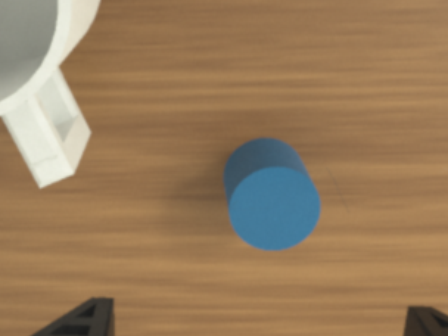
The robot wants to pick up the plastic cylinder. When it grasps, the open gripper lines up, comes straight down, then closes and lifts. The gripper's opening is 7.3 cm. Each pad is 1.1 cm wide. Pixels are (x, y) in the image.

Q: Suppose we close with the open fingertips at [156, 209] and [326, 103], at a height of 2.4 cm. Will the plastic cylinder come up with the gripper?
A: No.
